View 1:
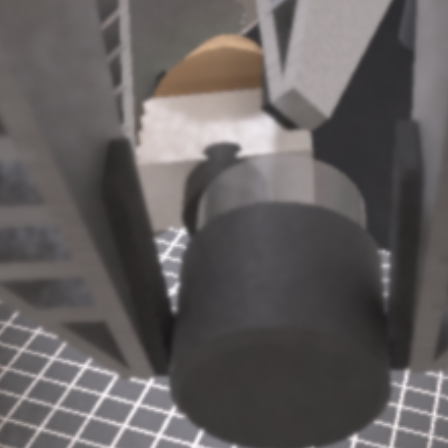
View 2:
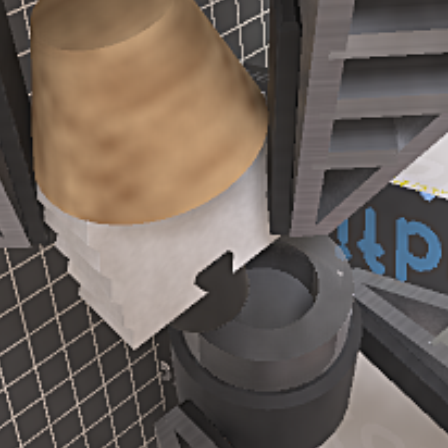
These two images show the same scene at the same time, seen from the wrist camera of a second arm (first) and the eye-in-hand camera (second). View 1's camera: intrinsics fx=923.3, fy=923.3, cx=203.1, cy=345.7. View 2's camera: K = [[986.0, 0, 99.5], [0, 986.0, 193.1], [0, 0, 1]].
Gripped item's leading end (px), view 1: [224, 220]
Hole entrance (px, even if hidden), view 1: [281, 217]
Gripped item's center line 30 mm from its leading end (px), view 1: [229, 96]
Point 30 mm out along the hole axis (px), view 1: [283, 46]
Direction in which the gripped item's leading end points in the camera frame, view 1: [-0.04, 0.67, -0.74]
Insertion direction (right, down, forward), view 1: [-0.06, 0.81, -0.58]
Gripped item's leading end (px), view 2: [201, 294]
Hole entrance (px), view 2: [264, 282]
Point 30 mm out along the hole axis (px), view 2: [270, 86]
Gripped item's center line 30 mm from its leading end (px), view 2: [125, 68]
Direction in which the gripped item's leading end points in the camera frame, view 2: [0.28, 0.68, 0.68]
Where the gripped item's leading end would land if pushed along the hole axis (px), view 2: [202, 304]
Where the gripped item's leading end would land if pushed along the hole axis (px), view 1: [224, 233]
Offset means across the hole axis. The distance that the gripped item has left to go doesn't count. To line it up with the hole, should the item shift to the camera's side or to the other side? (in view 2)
the other side
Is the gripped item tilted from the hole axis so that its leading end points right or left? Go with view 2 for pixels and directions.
Right
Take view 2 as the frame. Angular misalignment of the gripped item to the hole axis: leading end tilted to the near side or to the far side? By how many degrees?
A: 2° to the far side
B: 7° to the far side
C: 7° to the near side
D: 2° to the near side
C
